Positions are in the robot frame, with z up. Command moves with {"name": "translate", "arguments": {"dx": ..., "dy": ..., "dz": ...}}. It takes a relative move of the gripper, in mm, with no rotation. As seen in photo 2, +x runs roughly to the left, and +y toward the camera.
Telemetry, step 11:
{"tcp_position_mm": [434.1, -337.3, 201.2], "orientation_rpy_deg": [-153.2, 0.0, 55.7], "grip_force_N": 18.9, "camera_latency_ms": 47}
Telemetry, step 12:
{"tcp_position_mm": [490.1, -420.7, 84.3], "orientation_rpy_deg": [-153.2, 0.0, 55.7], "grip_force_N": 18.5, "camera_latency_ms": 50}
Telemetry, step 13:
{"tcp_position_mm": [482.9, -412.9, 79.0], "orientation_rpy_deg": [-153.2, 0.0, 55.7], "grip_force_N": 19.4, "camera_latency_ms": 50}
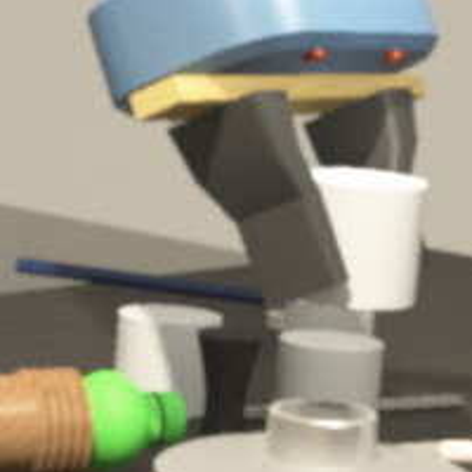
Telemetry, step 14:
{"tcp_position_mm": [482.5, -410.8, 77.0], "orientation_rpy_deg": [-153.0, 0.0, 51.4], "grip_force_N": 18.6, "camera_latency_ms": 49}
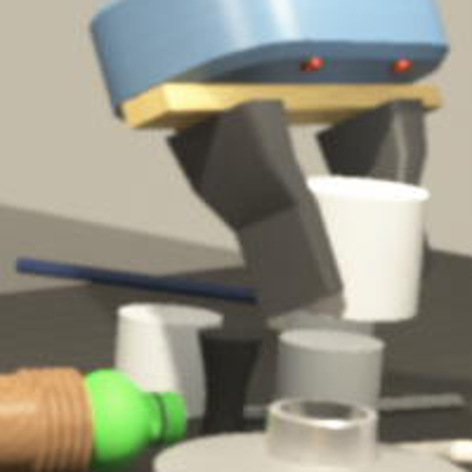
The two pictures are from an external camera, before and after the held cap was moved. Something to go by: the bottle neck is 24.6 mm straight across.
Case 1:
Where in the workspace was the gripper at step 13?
[482.9, -412.9, 79.0]
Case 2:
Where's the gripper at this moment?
[482.5, -410.8, 77.0]
